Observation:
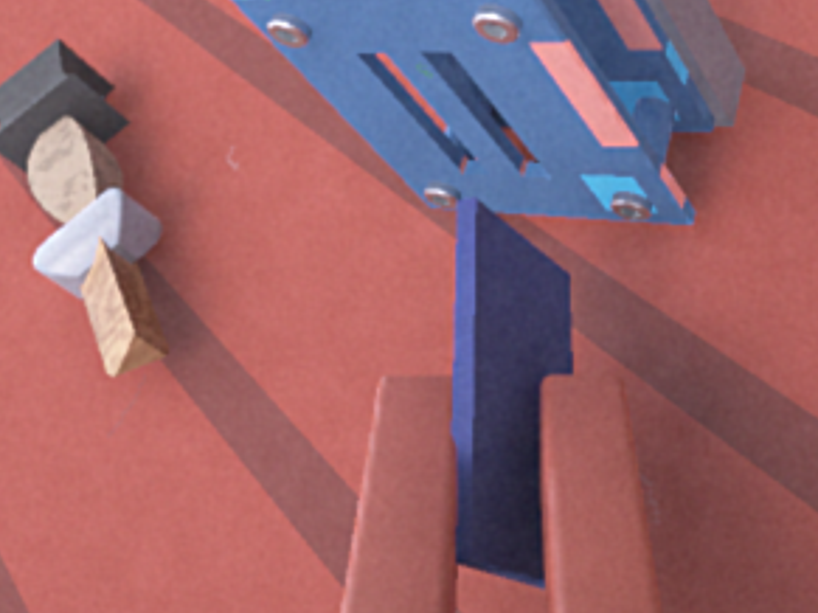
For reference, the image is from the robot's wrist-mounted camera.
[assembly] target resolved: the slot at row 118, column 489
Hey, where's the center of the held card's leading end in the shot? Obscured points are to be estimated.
[517, 238]
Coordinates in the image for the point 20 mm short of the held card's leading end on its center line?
[519, 438]
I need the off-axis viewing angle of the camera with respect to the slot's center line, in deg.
64
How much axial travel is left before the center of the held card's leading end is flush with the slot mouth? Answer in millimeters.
11 mm
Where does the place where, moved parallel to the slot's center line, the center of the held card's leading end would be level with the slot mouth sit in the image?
[545, 146]
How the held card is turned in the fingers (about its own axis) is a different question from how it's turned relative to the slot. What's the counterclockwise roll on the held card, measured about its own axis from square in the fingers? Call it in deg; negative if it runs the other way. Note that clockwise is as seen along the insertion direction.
26
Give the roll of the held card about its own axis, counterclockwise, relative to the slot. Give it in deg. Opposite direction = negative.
-2
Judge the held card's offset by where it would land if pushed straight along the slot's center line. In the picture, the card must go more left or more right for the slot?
More left
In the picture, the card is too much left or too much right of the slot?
Too much right
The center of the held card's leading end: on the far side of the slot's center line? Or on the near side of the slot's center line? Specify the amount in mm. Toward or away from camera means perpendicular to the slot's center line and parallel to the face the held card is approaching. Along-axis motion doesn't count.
2 mm to the far side
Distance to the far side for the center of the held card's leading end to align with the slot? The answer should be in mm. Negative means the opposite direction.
-2
